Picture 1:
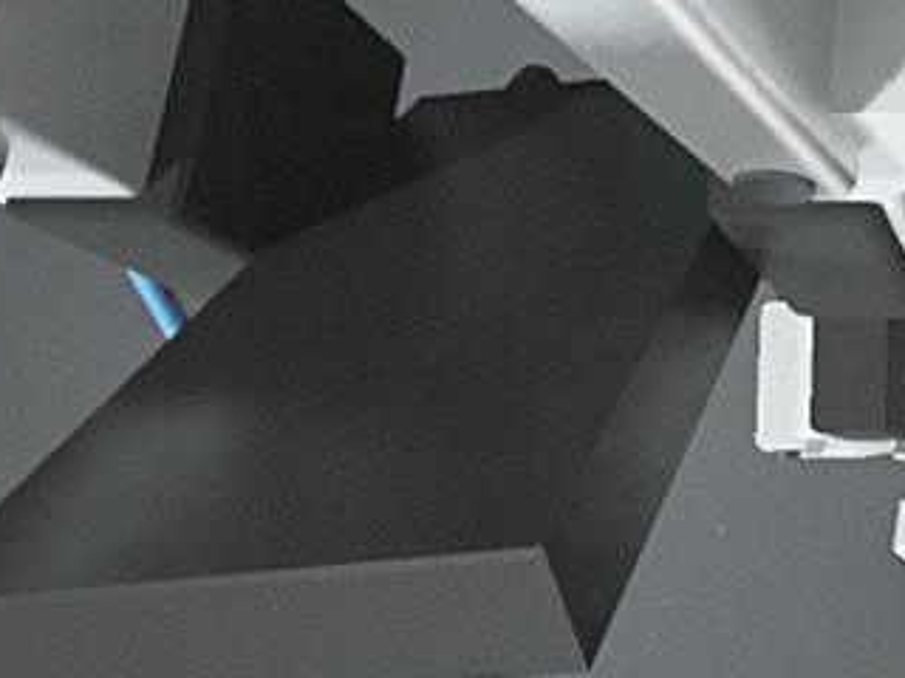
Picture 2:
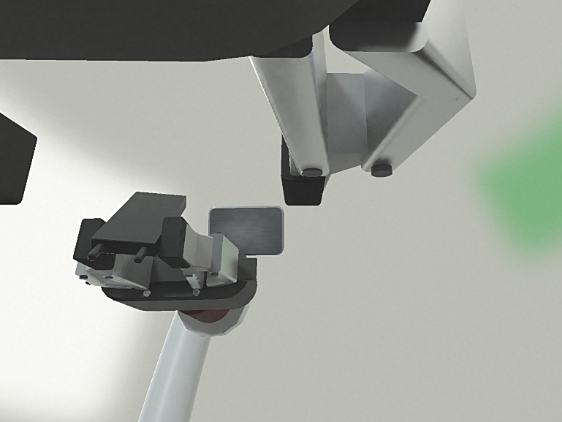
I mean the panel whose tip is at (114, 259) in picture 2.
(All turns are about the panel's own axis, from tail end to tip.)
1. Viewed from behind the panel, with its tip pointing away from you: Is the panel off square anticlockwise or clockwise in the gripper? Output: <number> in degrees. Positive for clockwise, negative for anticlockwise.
-6.6
